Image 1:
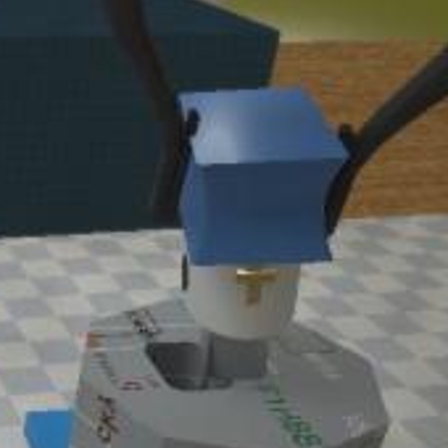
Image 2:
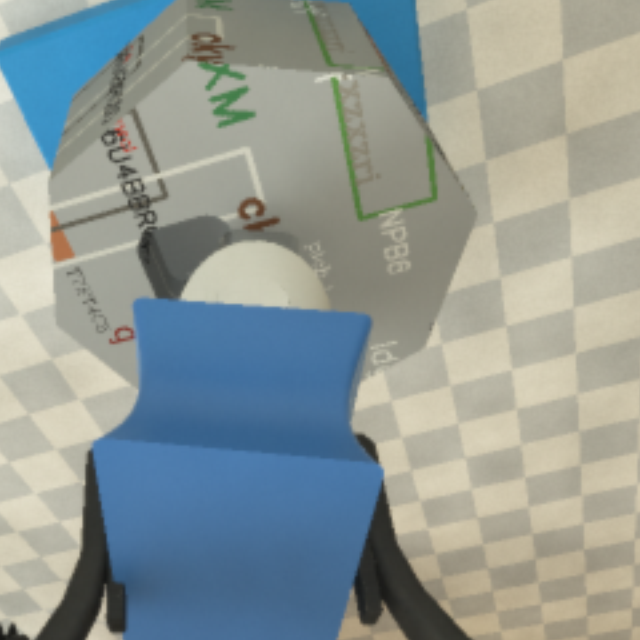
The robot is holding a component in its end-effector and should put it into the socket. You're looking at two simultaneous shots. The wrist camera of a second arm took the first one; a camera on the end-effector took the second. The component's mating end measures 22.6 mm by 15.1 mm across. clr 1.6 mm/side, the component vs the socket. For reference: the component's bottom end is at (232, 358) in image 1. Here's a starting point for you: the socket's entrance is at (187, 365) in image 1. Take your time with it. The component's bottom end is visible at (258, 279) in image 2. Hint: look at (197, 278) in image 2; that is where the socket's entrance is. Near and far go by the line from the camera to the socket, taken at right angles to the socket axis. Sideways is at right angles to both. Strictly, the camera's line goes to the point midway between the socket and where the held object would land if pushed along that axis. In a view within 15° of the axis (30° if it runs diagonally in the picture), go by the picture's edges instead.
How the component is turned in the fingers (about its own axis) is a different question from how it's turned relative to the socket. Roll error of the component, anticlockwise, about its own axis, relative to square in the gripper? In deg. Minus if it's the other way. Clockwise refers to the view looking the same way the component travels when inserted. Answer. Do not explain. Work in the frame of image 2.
0.0
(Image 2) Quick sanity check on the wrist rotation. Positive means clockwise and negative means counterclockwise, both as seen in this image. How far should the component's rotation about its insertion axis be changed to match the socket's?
-17.3°
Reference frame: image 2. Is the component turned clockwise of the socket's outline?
Yes.
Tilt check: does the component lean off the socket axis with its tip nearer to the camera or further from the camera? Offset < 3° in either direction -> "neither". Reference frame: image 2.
neither
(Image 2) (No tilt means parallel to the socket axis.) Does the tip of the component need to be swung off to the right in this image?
No.
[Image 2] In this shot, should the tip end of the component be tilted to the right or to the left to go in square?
It should be tilted to the left.
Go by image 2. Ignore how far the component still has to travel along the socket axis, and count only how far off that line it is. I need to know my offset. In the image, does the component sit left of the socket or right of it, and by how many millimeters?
Right of it, 11.6 mm
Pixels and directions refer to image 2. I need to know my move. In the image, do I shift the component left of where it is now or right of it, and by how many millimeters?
Left of it, 11.6 mm
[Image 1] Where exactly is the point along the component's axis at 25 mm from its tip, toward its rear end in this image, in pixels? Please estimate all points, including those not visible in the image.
(240, 274)
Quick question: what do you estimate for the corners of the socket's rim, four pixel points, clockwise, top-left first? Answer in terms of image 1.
(138, 343), (200, 340), (239, 388), (172, 392)
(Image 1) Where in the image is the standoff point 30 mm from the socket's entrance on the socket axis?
(208, 263)
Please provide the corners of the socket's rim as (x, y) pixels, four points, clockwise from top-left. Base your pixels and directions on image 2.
(129, 236), (224, 209), (259, 316), (173, 337)
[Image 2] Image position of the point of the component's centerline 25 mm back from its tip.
(249, 370)
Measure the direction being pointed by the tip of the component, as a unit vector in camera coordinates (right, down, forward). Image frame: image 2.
[0.13, -0.70, 0.71]
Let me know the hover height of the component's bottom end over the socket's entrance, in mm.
2.7
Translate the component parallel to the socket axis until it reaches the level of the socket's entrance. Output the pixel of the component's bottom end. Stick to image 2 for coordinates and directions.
(257, 270)
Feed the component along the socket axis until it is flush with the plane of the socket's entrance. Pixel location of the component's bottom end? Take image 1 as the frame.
(230, 367)
